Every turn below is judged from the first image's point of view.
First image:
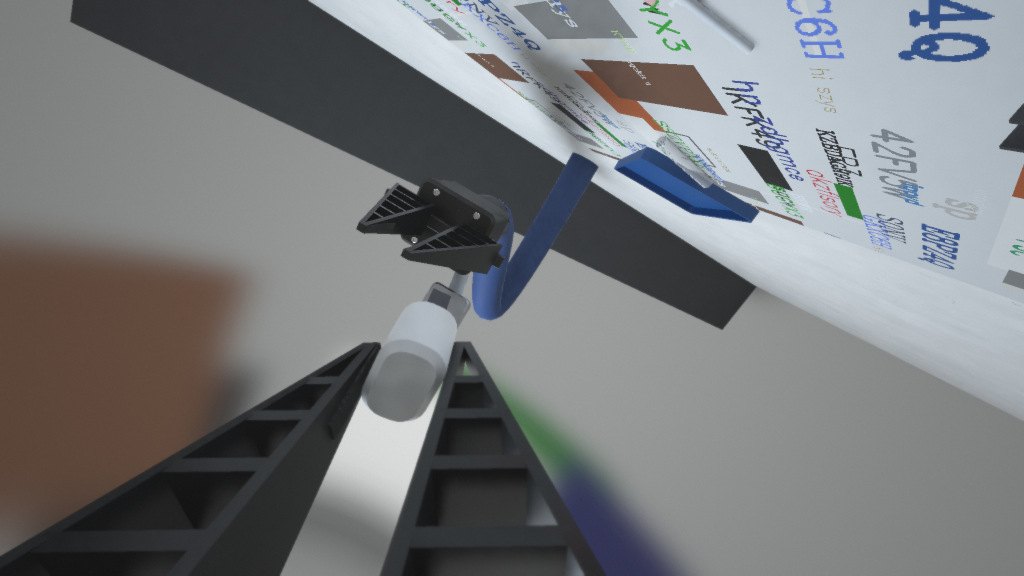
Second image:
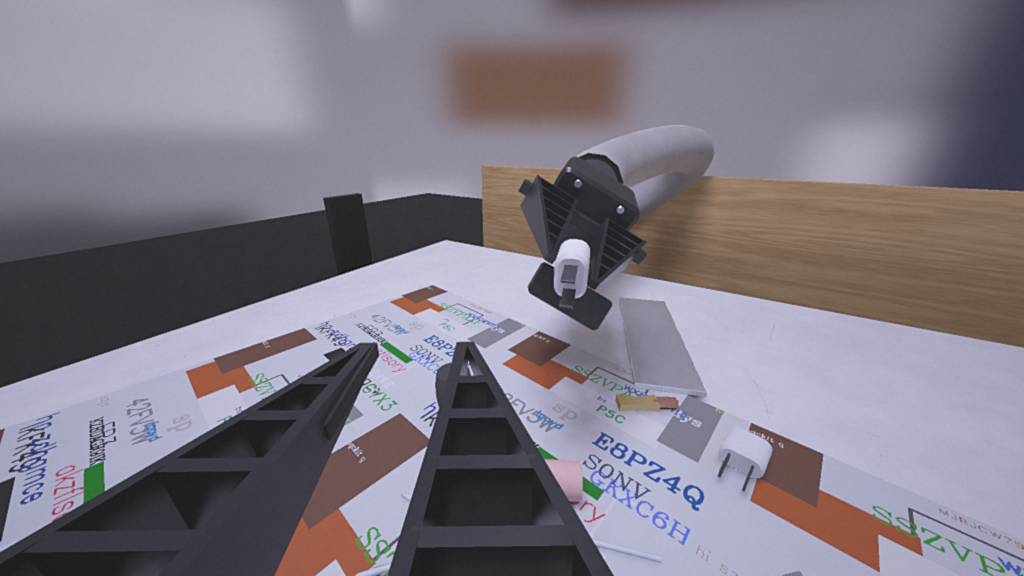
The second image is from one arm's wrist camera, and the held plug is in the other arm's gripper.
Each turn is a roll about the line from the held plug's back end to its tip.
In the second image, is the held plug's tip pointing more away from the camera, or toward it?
toward
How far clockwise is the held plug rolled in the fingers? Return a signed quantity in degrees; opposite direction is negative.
29
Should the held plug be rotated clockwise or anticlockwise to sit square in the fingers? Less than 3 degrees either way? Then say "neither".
anticlockwise
